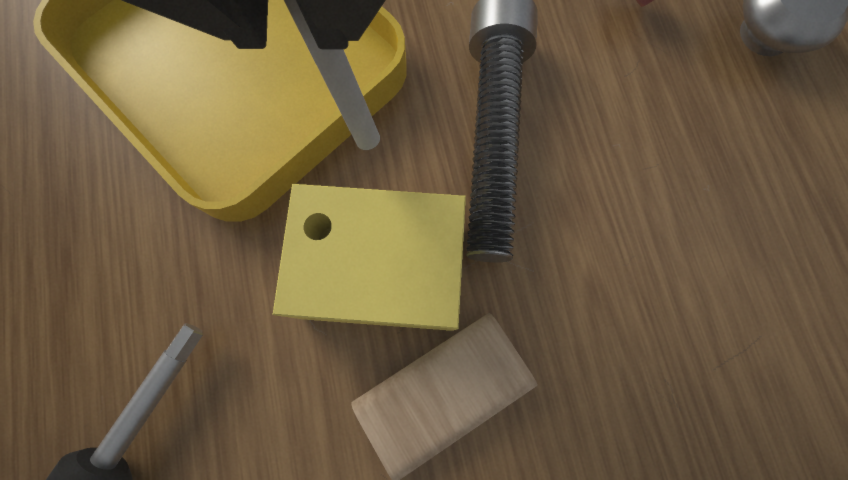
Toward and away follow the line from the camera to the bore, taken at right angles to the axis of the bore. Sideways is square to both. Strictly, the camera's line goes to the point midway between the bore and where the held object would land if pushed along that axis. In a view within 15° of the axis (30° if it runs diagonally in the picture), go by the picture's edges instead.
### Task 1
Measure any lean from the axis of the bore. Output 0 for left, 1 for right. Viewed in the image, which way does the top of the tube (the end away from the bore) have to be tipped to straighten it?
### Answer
1

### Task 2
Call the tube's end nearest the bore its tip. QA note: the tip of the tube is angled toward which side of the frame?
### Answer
Right

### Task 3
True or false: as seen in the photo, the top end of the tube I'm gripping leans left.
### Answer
True

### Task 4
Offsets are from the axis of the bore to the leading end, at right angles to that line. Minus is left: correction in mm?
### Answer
-25 mm

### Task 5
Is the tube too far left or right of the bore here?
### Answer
right

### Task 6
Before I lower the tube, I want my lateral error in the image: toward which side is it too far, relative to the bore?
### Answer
The right.

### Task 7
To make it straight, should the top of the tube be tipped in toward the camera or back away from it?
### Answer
It should be tipped 17 degrees in toward the camera.

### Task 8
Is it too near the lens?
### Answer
No

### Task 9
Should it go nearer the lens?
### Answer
Yes
